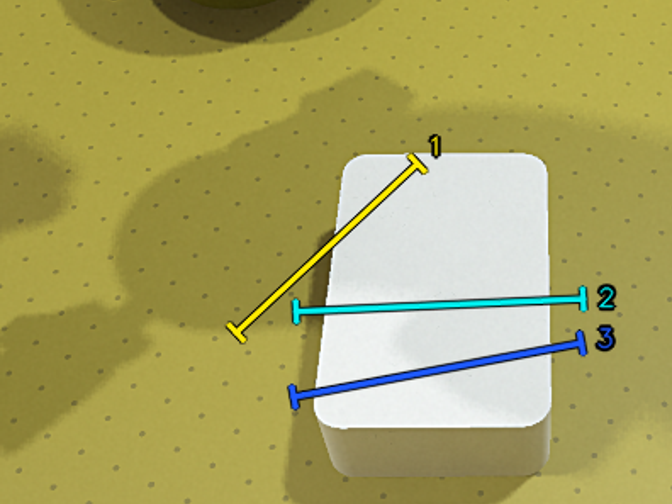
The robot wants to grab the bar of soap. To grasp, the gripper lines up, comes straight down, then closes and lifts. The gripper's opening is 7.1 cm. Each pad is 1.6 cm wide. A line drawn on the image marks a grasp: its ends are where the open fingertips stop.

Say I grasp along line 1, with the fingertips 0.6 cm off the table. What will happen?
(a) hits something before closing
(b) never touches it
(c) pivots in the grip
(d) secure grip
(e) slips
e
